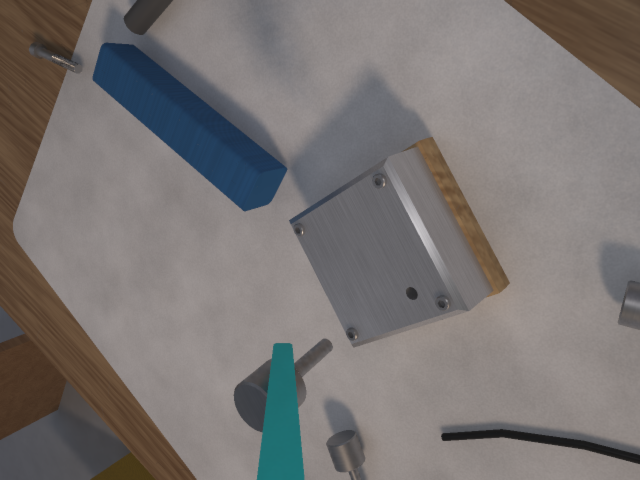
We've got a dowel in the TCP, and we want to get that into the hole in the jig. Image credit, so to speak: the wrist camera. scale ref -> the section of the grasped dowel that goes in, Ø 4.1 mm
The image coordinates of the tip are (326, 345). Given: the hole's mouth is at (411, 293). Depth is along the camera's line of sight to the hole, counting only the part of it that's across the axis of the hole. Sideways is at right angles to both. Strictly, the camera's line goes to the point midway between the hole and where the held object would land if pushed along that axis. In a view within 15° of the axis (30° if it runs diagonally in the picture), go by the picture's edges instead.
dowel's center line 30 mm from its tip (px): (258, 404)
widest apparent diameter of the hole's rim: 14 px
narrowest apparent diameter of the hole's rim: 11 px
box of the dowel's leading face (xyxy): [320, 338, 332, 351]
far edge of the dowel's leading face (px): (322, 347)
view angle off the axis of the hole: 40°
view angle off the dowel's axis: 45°
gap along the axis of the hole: 41 mm
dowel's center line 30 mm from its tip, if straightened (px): (247, 398)
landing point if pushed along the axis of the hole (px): (405, 292)
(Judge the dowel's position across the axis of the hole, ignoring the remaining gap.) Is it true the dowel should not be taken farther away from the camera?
Yes
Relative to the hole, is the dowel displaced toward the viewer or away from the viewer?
Away from the viewer
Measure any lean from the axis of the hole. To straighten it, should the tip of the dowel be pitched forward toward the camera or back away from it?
The tip should be pitched forward toward the camera.
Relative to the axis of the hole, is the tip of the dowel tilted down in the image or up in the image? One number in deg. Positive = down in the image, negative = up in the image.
-5
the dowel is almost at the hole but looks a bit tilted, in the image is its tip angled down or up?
its tip is angled up.
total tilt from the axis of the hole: 7°
